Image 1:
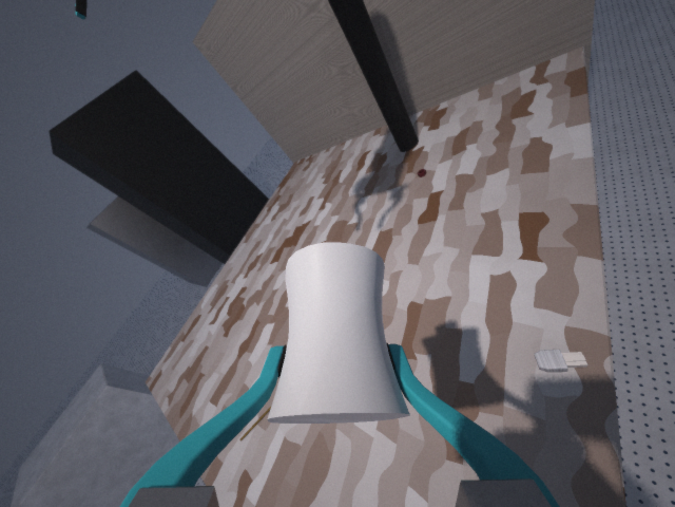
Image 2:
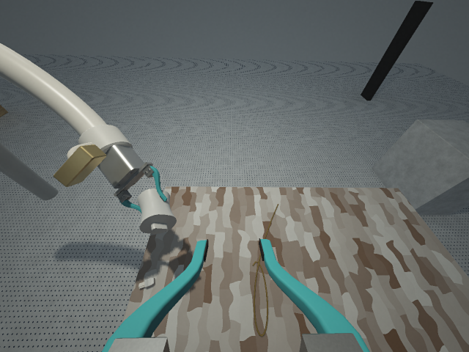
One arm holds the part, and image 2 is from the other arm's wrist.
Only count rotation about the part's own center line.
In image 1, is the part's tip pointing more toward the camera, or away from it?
away

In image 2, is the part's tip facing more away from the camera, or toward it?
toward

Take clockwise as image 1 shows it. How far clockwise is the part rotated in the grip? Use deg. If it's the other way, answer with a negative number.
11

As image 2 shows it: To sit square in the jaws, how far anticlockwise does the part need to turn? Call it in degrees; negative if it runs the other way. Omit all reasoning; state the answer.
-11
